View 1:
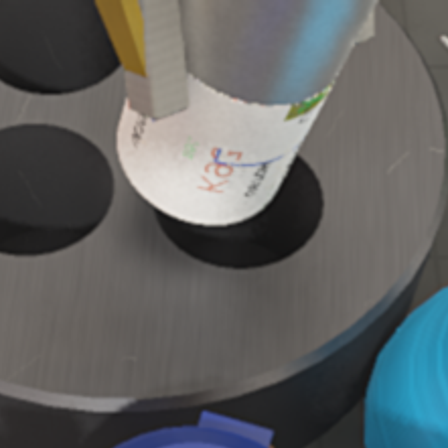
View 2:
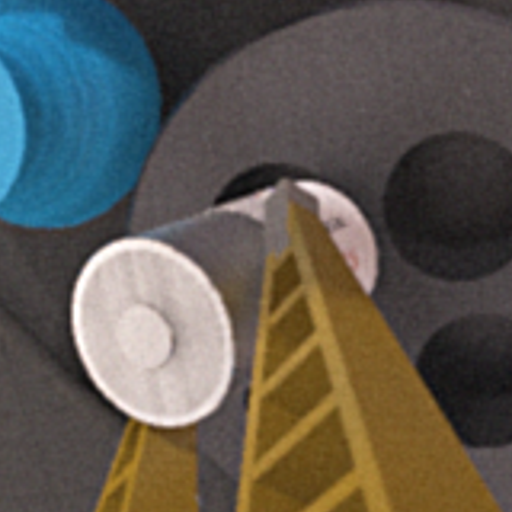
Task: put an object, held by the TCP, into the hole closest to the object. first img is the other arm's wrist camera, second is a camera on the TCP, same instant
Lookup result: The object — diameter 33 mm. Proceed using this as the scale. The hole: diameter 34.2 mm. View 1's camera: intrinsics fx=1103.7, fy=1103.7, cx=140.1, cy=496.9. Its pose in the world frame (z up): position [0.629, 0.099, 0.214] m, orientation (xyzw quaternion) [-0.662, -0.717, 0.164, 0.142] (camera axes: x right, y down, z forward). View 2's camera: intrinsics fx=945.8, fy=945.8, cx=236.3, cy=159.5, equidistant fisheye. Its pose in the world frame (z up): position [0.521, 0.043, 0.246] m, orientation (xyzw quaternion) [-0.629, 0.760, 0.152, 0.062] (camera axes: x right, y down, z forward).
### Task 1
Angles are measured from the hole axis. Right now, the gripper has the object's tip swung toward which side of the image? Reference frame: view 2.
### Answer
Right

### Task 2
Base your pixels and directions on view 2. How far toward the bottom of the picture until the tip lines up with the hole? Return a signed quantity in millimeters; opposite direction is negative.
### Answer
-2.0

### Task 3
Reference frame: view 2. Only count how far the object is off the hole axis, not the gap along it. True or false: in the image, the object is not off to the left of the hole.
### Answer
True

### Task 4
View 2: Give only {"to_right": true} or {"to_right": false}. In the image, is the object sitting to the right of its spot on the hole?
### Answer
{"to_right": true}
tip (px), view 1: (199, 153)
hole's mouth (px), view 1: (238, 199)
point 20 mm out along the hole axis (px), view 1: (245, 126)
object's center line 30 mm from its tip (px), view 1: (245, 41)
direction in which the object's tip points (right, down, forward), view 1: [-0.21, 0.35, 0.91]
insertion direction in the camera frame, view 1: [0.01, 0.42, 0.91]
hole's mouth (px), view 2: (278, 235)
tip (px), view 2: (308, 255)
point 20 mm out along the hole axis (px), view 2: (255, 256)
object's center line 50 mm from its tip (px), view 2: (183, 317)
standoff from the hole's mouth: 8.3 mm
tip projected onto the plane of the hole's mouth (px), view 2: (315, 246)
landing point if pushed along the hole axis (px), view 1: (198, 182)

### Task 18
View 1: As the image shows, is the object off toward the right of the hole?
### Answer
No

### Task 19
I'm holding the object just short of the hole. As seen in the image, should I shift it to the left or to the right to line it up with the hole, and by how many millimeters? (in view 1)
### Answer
To the right, 8.2 mm
